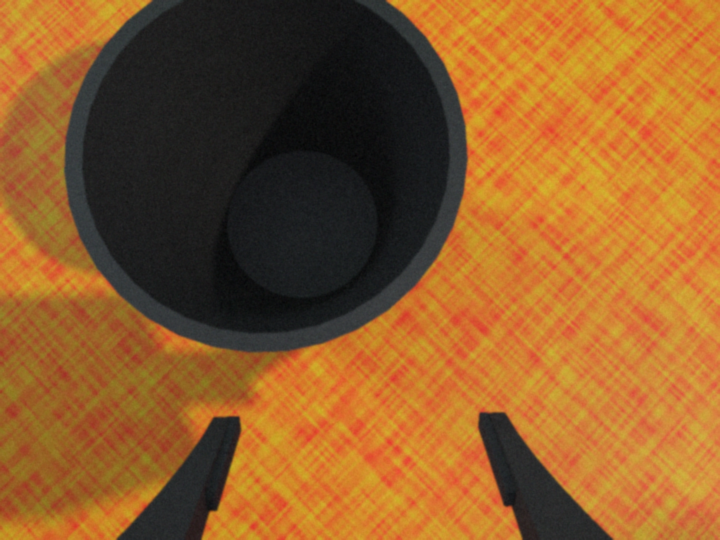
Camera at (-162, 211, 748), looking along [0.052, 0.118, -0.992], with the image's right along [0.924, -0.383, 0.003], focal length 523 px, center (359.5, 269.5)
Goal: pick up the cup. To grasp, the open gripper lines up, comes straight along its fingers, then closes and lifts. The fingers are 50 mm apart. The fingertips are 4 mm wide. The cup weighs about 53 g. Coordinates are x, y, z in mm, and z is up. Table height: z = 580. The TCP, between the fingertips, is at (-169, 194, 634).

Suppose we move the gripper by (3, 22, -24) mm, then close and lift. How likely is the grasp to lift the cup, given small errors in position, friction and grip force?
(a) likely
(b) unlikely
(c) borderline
b
